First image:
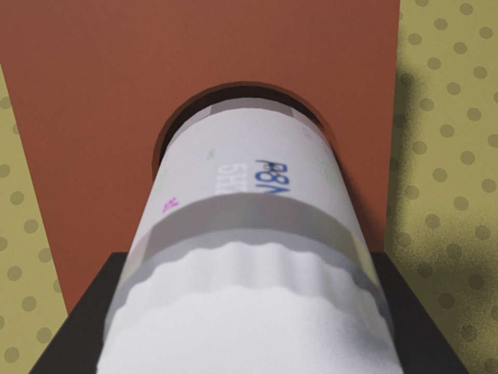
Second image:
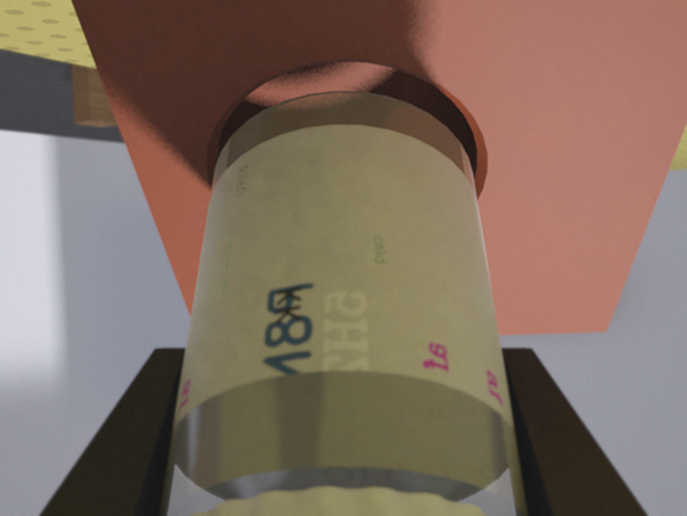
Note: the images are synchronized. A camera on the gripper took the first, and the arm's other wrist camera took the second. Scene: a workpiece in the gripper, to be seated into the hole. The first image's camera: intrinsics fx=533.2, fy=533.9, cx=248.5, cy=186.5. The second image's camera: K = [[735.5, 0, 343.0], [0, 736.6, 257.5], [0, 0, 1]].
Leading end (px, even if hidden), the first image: [249, 180]
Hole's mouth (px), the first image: [246, 174]
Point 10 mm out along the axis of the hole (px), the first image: [246, 187]
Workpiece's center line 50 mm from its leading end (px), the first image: [249, 271]
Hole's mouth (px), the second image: [346, 177]
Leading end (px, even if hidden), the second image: [343, 189]
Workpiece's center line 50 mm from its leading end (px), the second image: [343, 389]
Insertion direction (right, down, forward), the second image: [0.00, -0.77, 0.64]
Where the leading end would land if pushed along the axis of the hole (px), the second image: [343, 176]
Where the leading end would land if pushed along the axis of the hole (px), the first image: [249, 174]

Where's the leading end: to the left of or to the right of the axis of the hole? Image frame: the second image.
Left

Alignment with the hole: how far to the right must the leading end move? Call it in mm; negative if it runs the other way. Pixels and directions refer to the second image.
0.8

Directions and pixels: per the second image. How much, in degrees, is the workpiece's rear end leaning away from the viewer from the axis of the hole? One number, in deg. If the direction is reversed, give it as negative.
0
